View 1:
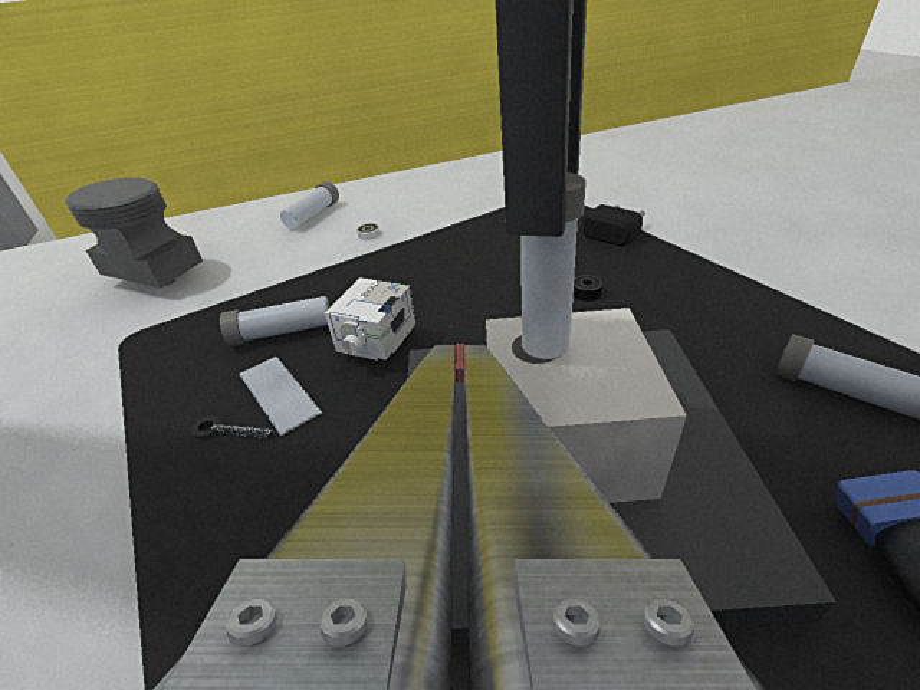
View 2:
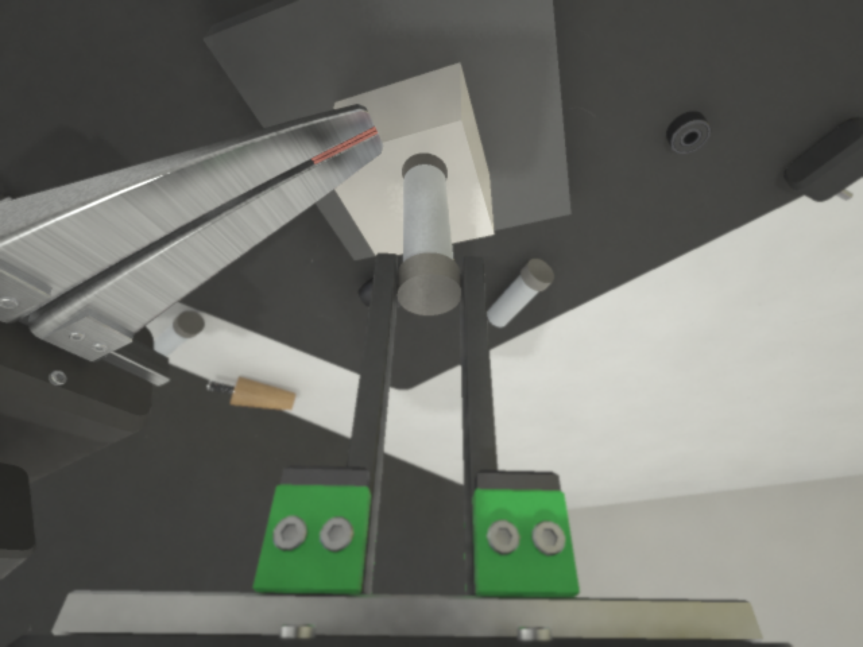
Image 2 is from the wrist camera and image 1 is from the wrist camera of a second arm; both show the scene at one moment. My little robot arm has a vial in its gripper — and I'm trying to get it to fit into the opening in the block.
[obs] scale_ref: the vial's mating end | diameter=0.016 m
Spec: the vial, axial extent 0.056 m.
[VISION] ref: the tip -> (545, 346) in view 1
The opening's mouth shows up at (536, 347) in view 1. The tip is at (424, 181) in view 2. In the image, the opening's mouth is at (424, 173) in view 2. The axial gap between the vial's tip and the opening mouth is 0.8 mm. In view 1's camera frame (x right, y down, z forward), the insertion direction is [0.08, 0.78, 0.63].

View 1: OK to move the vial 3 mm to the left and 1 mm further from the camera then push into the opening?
No. Tilt the vial's tail end 4° nearer to the camera, pivoting on its tip. Then make that move, and slide it straight in.
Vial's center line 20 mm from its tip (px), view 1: (546, 295)
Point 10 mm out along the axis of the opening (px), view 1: (537, 323)
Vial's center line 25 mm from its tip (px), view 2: (426, 226)
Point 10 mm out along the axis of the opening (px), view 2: (423, 190)
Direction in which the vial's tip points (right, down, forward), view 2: [-0.05, -0.80, 0.60]
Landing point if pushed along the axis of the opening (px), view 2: (424, 180)
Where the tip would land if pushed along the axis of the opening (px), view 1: (545, 348)
